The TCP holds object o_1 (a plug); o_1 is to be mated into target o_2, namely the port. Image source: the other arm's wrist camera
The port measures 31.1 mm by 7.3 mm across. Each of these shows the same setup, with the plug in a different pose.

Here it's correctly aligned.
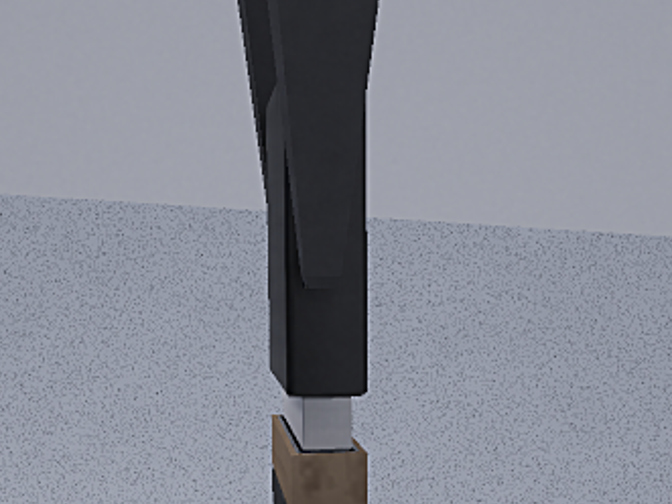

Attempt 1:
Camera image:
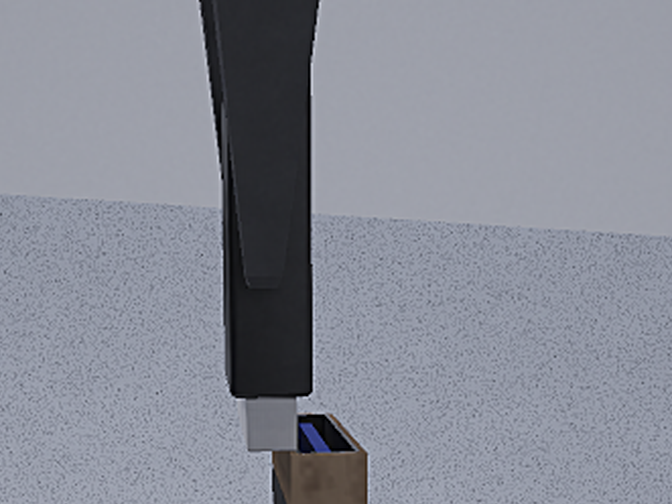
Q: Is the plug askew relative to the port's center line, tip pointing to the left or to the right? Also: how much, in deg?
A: 0°
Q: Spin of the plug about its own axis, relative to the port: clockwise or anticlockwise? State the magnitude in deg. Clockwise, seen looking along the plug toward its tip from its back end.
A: 0°
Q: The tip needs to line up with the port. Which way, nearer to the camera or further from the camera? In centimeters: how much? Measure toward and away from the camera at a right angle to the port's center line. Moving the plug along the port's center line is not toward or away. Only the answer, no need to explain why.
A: 0.06 cm further
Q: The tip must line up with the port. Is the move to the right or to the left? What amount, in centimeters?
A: 0.73 cm right
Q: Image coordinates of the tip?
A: (264, 431)
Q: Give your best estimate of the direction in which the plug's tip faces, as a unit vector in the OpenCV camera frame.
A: [0.00, 1.00, 0.09]

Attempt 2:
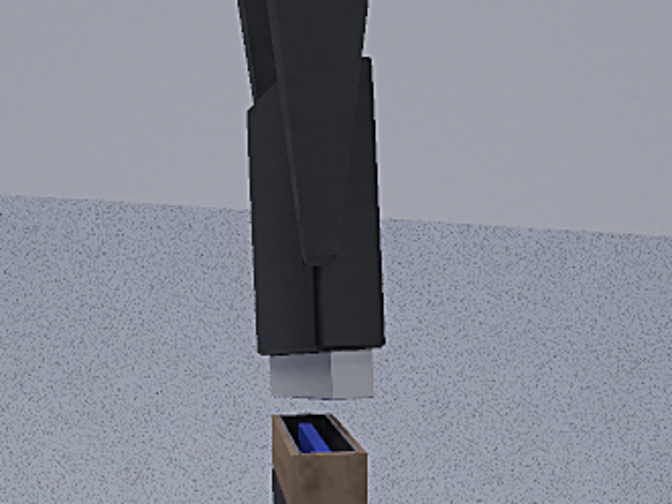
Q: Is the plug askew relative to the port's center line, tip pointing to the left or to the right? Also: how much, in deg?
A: 2° right
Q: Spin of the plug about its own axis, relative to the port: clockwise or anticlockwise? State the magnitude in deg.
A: 13° anticlockwise
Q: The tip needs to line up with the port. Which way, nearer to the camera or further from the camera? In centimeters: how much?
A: 1.00 cm nearer
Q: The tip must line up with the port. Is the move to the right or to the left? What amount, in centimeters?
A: 0.07 cm left
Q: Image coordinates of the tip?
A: (318, 397)
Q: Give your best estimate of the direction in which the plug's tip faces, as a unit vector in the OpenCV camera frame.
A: [0.05, 1.00, -0.01]

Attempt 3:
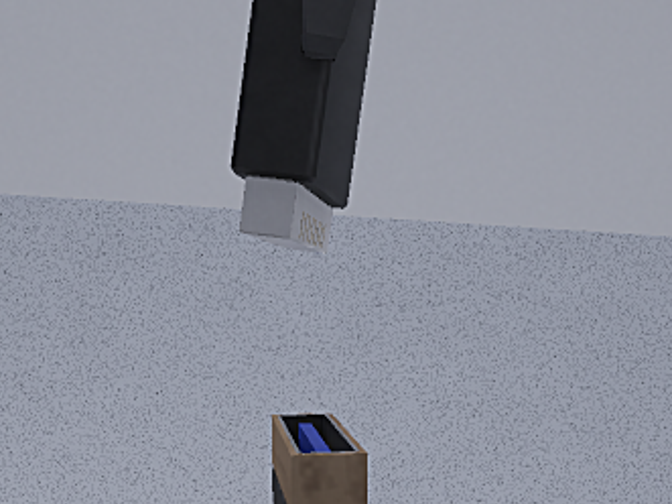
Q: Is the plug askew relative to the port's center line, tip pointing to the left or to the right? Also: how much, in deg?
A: 9° left
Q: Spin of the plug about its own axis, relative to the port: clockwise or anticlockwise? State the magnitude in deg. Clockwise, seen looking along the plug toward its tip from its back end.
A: 16° clockwise
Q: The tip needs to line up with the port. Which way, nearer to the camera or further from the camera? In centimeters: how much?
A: 0.61 cm further
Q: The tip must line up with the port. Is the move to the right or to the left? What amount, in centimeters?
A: 0.34 cm right
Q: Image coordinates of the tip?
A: (287, 244)
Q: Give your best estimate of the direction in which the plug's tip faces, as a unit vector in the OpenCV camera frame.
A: [-0.14, 0.99, 0.07]

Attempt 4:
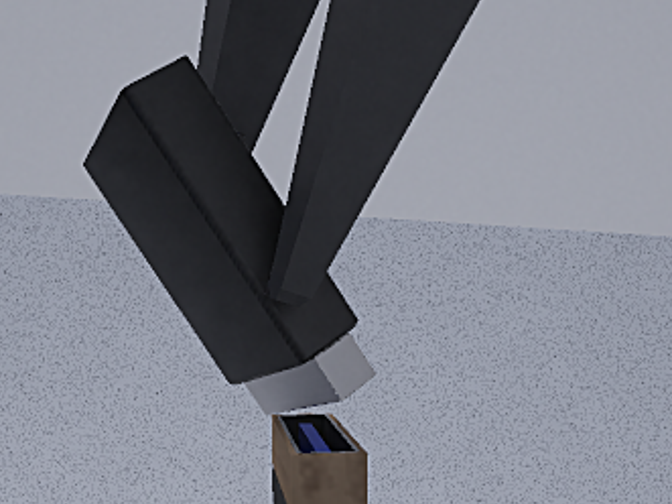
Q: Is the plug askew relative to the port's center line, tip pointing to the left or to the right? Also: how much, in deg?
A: 32° right
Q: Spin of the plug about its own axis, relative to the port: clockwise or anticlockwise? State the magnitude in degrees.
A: 20° anticlockwise
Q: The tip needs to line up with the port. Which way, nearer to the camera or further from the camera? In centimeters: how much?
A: 0.25 cm nearer
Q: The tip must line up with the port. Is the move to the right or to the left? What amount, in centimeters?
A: 0.04 cm left
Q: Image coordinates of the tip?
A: (316, 397)
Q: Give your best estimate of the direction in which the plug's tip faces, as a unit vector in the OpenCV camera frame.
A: [0.54, 0.83, 0.12]

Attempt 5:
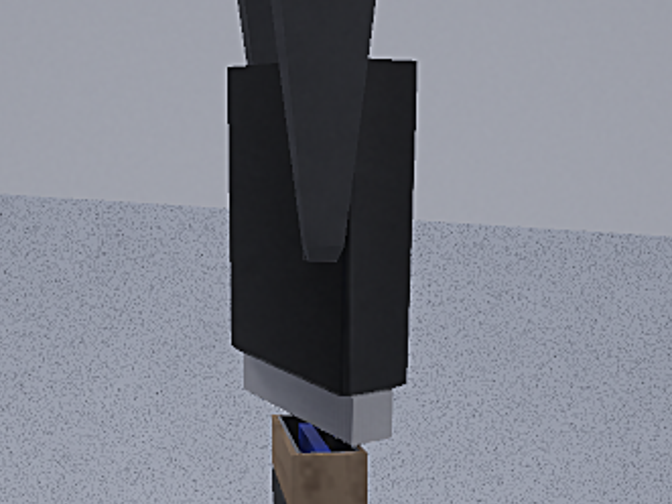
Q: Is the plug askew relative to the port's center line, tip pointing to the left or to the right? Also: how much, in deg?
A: 1° left
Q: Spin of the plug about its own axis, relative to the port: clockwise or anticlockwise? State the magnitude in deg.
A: 26° anticlockwise
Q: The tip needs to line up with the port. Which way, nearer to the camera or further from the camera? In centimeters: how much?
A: 0.00 cm
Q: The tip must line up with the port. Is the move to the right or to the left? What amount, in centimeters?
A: 0.02 cm right
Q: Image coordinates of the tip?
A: (312, 412)
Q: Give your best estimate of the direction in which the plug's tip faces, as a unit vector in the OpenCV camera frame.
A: [-0.01, 0.97, 0.25]
